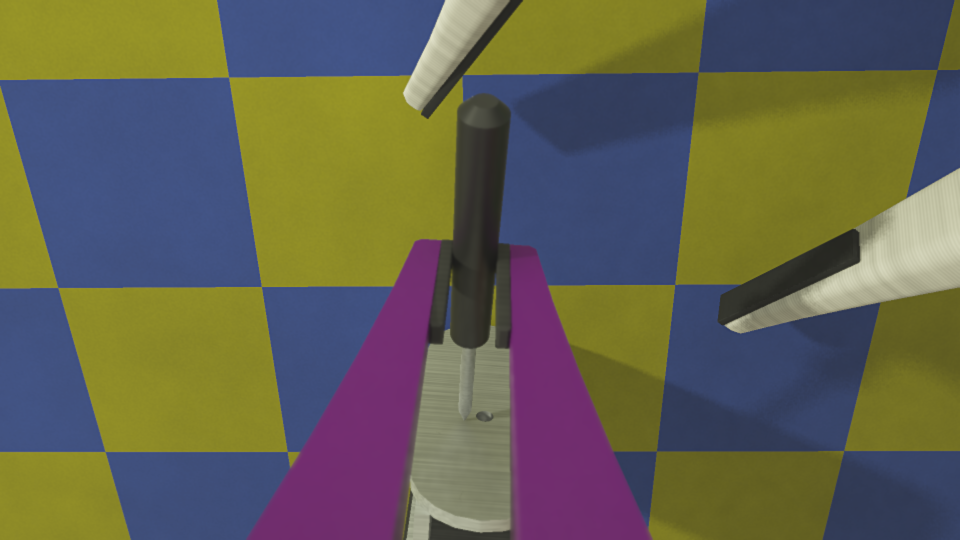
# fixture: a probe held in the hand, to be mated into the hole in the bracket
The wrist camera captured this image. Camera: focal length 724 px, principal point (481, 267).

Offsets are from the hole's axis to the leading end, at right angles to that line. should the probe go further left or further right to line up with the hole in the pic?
further right
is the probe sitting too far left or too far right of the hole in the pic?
too far left
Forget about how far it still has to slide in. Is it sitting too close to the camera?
Yes
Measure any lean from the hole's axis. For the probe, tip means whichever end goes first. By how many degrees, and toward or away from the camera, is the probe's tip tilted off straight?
22 degrees, away from the camera.
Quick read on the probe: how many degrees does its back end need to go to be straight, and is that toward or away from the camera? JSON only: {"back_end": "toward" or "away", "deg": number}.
{"back_end": "away", "deg": 22}
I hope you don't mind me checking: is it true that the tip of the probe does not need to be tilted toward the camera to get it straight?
No
